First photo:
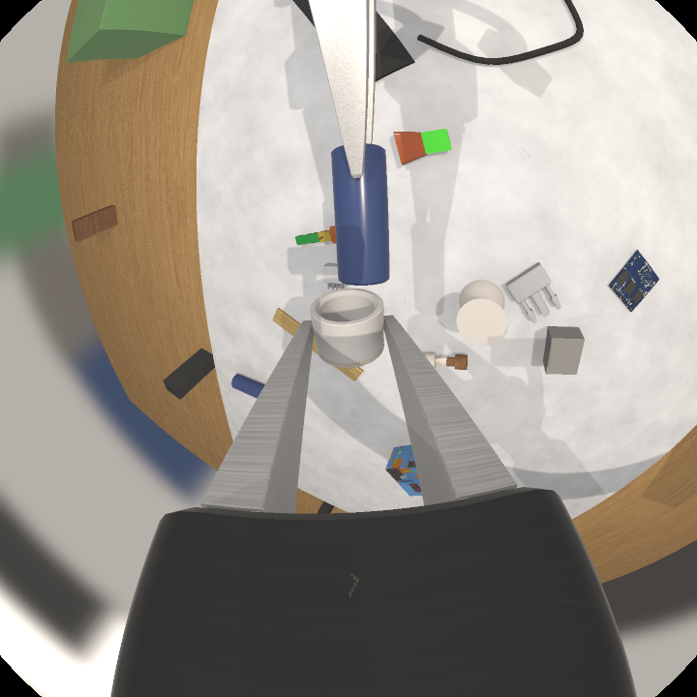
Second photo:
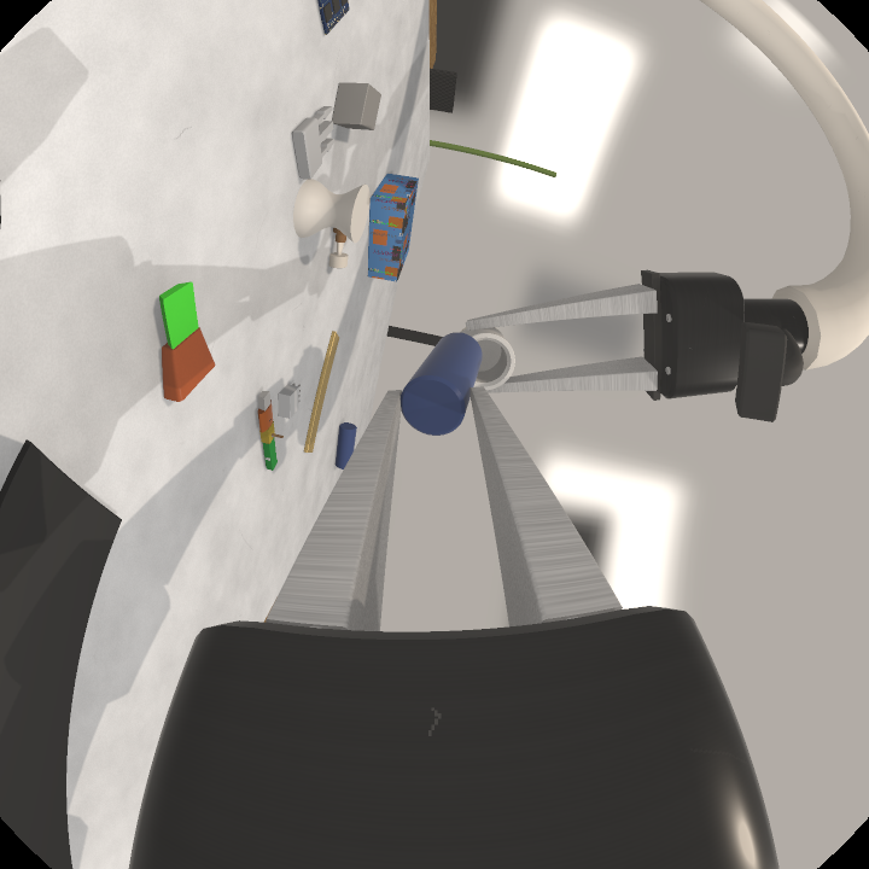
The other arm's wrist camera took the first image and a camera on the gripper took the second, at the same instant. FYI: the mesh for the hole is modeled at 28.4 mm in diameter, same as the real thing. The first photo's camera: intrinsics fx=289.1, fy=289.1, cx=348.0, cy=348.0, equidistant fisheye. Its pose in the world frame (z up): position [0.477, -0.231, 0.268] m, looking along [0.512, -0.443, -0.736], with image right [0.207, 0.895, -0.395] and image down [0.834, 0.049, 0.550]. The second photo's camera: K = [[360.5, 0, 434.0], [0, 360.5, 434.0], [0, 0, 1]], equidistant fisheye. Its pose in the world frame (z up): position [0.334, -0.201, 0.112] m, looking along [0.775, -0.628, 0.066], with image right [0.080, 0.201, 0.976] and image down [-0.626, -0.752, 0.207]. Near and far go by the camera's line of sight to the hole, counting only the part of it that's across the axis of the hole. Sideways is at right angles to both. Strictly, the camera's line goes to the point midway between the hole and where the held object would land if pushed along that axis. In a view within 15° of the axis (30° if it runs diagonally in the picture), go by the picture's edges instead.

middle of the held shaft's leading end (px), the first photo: (364,280)
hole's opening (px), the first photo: (346,304)
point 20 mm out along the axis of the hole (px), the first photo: (342,268)
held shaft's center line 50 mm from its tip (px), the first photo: (360,188)
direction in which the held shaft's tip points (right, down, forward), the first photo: [0.05, 0.90, 0.43]
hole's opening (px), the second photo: (485,362)
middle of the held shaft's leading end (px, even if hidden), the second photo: (458,354)
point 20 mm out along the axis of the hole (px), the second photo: (490,374)
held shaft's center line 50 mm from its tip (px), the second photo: (442,387)
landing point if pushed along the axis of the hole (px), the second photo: (458,351)
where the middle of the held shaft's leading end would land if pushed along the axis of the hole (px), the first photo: (364,289)
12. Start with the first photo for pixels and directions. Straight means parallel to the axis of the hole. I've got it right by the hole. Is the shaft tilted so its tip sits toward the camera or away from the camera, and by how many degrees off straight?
Tip toward the camera, 13°
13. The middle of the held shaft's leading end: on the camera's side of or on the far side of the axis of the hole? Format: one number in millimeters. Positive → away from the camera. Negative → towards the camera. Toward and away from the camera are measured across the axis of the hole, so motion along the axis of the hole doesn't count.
15.2
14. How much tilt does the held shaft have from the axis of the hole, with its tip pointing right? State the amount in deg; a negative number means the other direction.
-2
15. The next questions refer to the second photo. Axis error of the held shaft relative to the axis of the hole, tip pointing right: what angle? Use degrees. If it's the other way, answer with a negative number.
13
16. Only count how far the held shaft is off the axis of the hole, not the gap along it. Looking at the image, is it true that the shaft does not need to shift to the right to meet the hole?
No
